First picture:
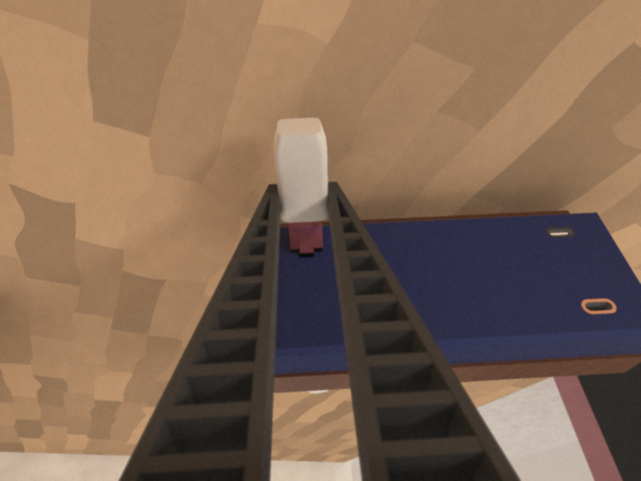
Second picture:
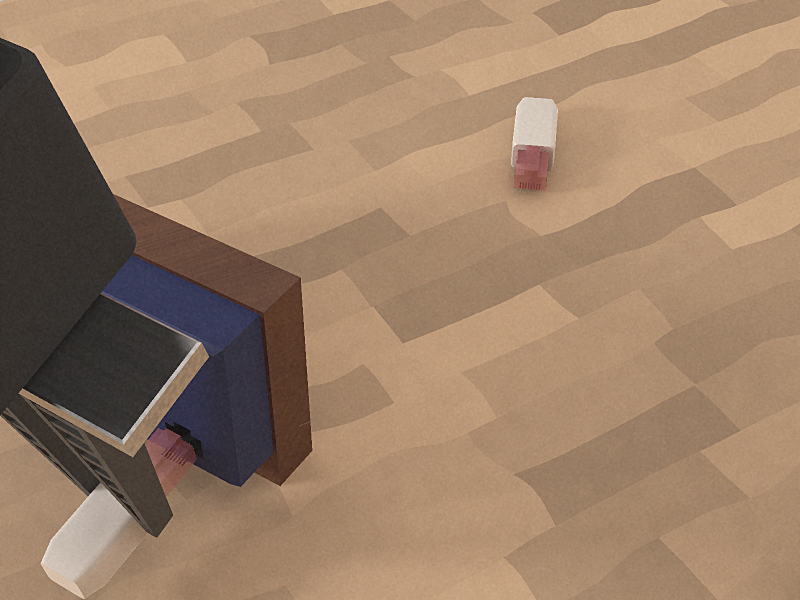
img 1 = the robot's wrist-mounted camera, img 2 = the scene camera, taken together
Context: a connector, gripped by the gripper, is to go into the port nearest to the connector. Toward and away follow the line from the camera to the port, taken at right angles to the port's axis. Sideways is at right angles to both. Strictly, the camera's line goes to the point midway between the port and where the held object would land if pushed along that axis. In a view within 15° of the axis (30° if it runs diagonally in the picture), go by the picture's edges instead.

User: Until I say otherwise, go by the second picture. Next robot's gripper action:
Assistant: Tilt the connector's back end 5 degrees toward the top of the picture and 7 degrees nearer to the camera, pivoting on its leading end. Move the connector 0.0007 m toward the bottom of the picture. Then slide it straight in.

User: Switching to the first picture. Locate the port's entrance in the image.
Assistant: (305, 244)

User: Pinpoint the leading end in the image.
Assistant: (306, 242)

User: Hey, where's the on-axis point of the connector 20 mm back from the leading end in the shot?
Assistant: (303, 199)

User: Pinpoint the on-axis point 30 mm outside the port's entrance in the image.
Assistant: (302, 187)

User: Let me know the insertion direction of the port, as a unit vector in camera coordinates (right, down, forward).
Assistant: [0.01, 0.61, 0.79]

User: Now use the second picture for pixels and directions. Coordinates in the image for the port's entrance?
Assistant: (184, 440)

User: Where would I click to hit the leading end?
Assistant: (178, 442)

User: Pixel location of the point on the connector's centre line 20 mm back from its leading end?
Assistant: (131, 499)

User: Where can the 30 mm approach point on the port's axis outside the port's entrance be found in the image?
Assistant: (108, 515)

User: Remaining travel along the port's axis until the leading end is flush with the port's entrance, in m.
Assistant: 0.0018 m

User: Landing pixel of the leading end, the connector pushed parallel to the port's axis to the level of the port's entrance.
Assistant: (182, 438)

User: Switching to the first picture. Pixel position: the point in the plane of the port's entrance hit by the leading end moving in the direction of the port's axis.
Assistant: (306, 245)
